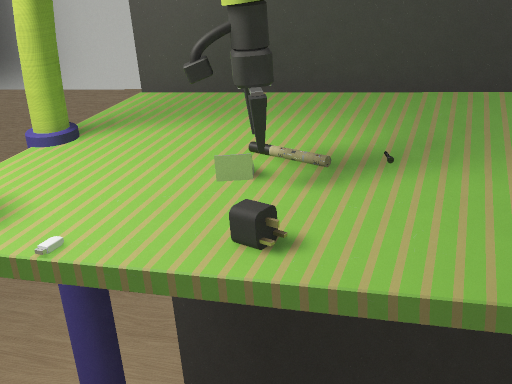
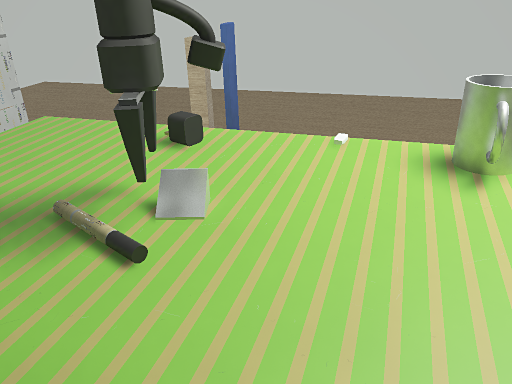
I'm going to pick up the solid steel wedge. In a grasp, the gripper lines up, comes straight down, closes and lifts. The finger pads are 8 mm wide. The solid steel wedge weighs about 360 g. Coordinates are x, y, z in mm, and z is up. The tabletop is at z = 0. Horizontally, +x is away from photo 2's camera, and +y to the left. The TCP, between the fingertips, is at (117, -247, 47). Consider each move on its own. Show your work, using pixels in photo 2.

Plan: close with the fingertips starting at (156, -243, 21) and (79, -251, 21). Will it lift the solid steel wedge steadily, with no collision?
Open fingertips: (155, 173) and (146, 204)
Their height above the table: 21 mm
Way in: clear.
Between the pads: nothing. They close 5 mm to the side of it.
Answer: No

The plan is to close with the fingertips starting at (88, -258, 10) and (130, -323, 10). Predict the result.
Open fingertips: (157, 209) and (225, 190)
Their height above the table: 10 mm
Way in: clear.
The fingers overlap it by 23 mm from their tips.
They meet a corner or a slope.
That's too steep for friction to hold.
Answer: It slips out of the fingers as they lift.
